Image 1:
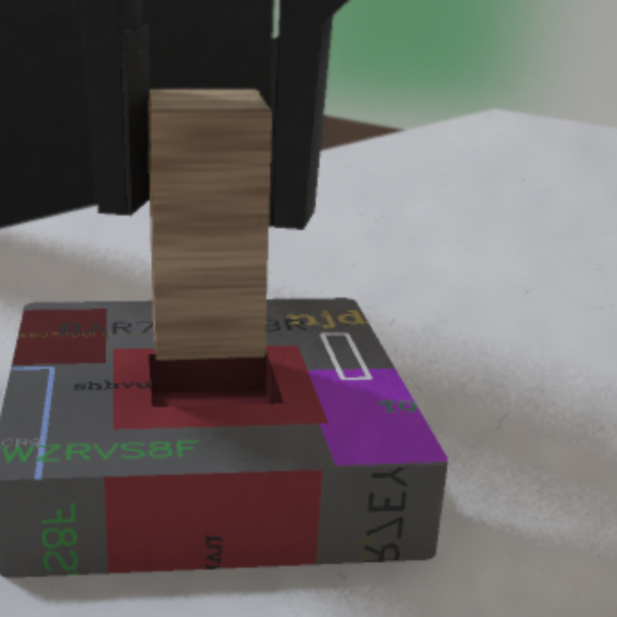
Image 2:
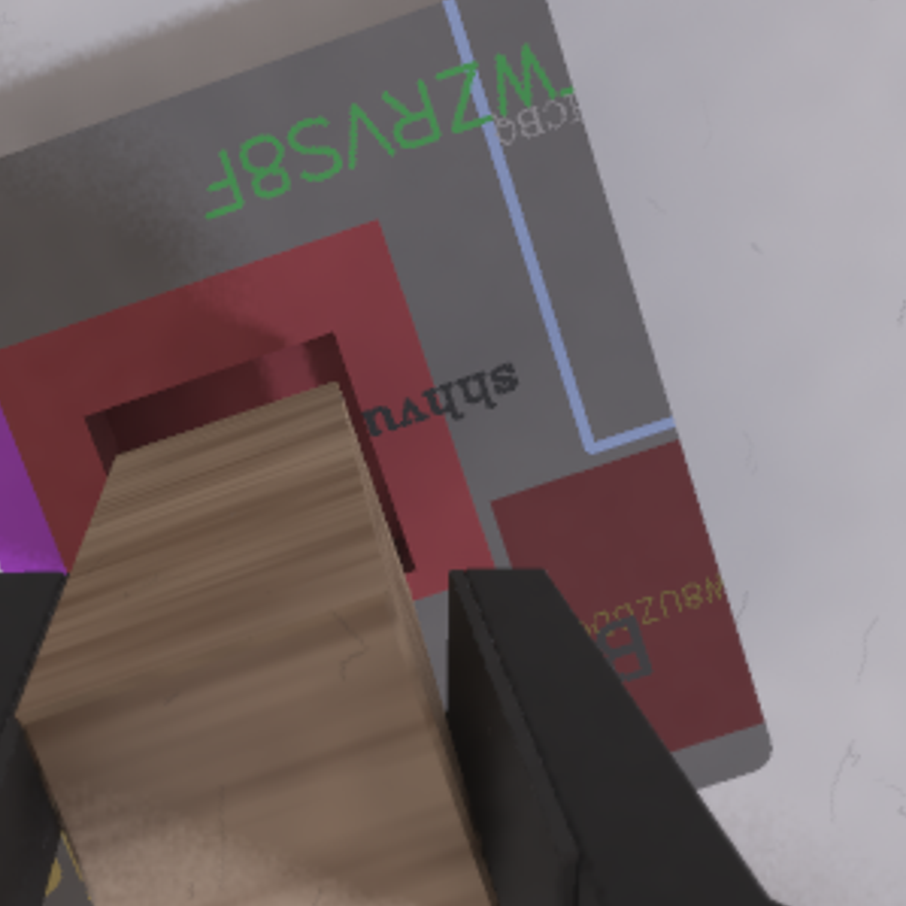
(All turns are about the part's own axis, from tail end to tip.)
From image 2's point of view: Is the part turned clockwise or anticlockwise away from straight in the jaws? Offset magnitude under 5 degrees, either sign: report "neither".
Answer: anticlockwise
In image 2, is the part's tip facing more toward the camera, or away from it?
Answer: away
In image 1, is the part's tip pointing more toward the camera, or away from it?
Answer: away
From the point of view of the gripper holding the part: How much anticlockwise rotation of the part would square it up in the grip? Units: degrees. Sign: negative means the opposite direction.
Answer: -19
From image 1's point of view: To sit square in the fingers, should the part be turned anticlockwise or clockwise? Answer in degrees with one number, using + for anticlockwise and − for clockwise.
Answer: -19
